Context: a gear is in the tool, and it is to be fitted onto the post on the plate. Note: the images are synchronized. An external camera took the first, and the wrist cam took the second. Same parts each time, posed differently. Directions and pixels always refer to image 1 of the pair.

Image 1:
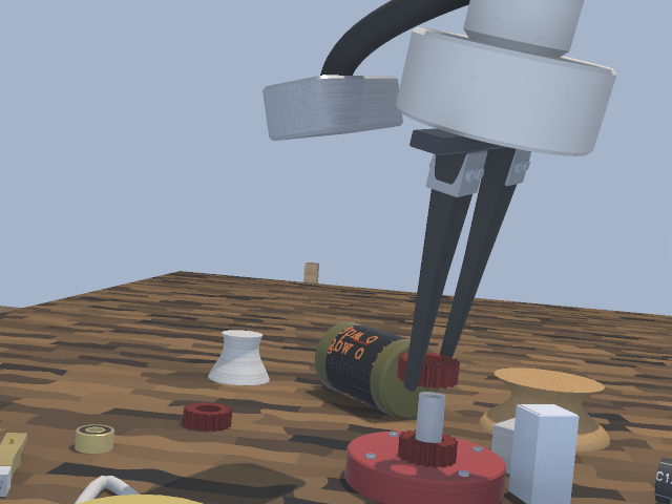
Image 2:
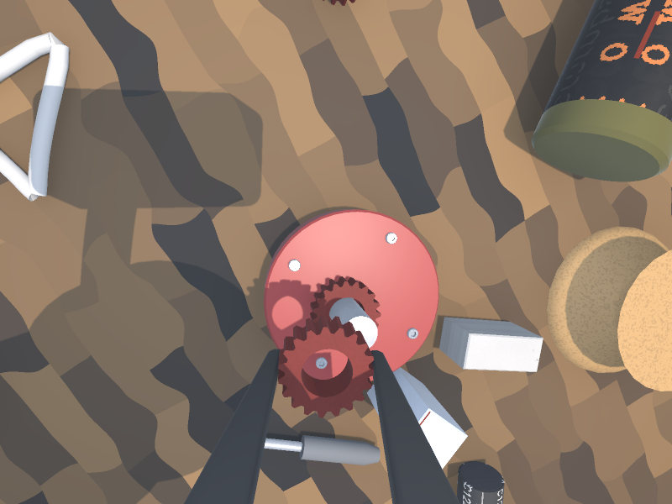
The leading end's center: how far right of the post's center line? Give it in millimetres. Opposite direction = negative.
-3.0
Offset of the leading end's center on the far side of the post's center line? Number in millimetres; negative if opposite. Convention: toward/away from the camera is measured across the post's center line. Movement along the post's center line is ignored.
-13.4
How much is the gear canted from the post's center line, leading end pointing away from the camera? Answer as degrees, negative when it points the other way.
+4
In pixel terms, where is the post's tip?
(432, 394)
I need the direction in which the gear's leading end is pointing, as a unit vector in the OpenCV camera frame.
[-0.09, 0.99, 0.13]

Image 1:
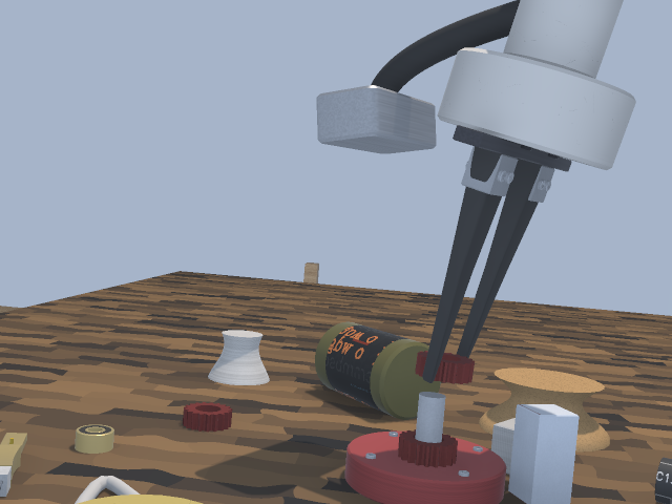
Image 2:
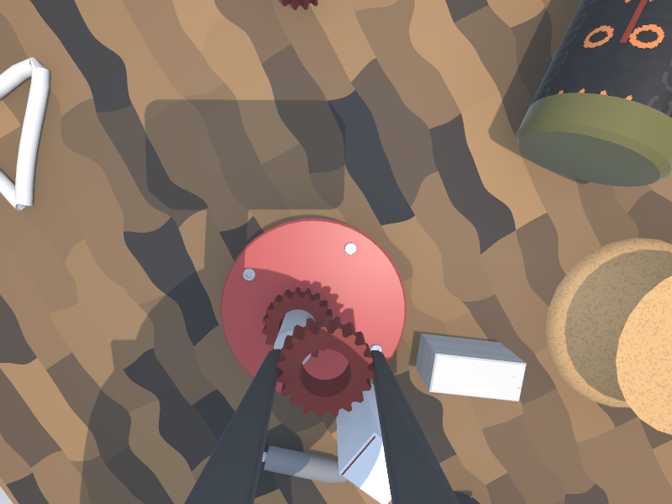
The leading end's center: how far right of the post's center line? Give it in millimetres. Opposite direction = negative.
+4.2
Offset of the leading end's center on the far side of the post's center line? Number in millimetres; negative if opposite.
+9.5
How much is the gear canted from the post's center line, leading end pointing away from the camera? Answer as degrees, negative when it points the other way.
+1
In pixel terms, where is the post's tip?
(432, 394)
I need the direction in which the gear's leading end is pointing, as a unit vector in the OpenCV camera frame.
[-0.13, 0.99, 0.07]
